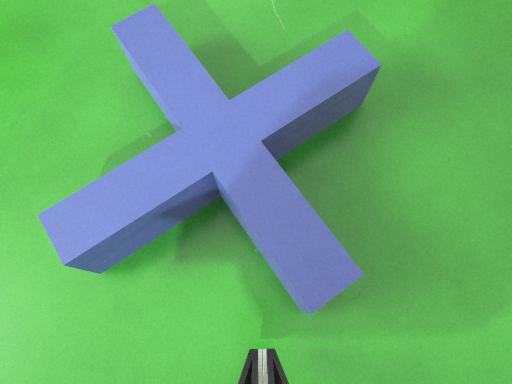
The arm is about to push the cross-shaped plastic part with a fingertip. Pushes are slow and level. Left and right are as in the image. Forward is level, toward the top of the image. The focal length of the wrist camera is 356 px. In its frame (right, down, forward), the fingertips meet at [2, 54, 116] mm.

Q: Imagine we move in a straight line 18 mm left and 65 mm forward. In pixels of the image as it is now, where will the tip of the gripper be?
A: [214, 172]

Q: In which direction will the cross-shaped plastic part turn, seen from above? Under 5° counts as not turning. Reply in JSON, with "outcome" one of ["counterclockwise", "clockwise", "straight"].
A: {"outcome": "straight"}
